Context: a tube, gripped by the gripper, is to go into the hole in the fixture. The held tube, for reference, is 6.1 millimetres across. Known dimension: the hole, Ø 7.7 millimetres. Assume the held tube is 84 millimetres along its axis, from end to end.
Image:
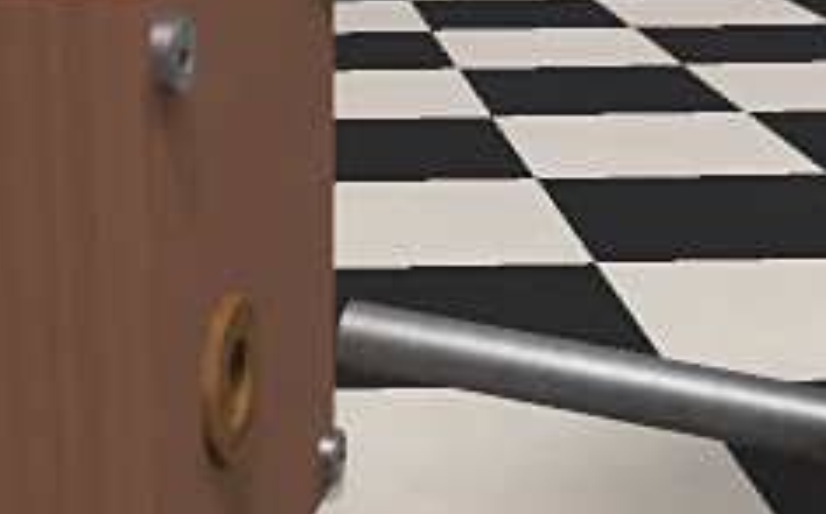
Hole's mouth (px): (239, 381)
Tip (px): (345, 333)
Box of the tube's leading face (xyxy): [335, 300, 355, 366]
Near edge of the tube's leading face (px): (338, 331)
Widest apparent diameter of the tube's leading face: 67 px
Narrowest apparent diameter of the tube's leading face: 16 px
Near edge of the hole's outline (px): (228, 381)
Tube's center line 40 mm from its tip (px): (798, 419)
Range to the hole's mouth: 17.5 cm
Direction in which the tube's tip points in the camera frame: [-0.94, -0.17, 0.30]
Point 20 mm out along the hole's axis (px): (451, 399)
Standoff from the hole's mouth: 10.2 mm
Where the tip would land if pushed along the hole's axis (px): (238, 325)
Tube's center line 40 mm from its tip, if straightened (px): (804, 367)
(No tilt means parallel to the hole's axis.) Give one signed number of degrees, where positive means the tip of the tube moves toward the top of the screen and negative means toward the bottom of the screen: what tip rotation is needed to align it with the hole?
-6
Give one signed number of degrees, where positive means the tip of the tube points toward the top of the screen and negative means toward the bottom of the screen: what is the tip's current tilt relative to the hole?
6
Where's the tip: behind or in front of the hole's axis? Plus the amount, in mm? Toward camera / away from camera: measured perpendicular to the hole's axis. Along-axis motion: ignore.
In front, 1.8 mm
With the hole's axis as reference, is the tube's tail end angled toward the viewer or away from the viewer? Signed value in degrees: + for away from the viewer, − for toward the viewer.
-2
